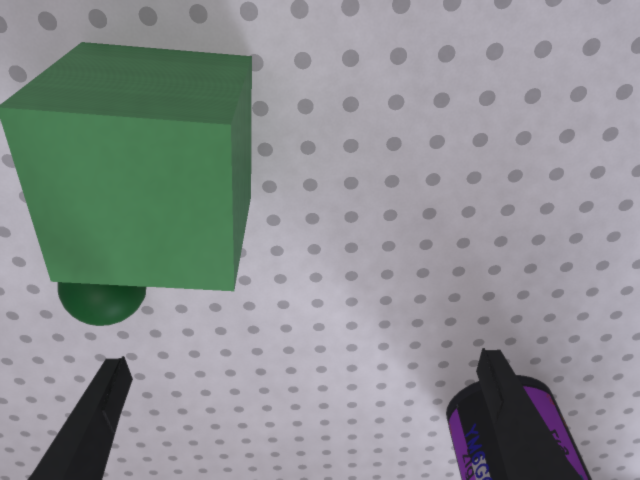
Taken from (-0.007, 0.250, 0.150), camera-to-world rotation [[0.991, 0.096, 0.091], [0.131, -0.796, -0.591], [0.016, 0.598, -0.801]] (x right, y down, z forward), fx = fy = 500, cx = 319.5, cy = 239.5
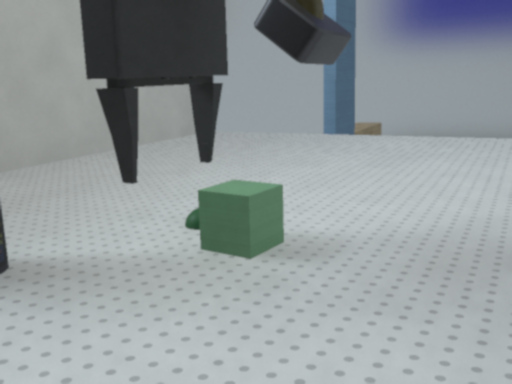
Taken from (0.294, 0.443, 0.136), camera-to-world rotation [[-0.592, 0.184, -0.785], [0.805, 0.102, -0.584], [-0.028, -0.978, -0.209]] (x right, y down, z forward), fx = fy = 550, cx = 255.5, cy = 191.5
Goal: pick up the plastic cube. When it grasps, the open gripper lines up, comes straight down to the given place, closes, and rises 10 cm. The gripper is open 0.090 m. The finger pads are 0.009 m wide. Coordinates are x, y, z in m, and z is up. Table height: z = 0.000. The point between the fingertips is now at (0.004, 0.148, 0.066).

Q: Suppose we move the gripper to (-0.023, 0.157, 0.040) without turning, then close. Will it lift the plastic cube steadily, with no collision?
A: No.
